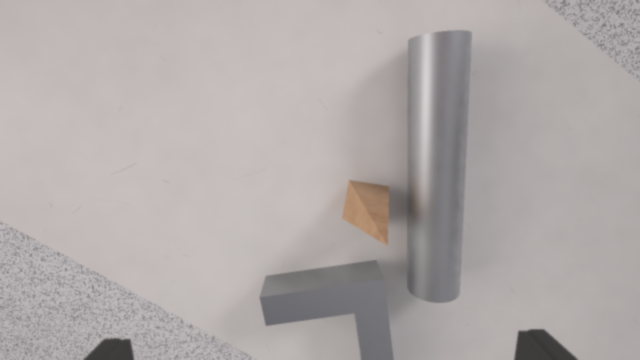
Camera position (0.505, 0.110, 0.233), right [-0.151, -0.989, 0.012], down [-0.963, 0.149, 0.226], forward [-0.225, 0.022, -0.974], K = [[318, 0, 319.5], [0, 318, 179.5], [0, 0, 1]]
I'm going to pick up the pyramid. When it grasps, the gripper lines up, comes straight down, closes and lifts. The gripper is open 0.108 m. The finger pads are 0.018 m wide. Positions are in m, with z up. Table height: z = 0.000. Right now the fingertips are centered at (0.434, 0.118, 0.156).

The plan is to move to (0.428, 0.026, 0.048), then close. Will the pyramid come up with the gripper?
No.

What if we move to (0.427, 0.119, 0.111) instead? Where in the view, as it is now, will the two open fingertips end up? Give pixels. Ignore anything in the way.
(197, 294) and (448, 289)

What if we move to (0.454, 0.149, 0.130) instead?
(77, 272) and (382, 266)
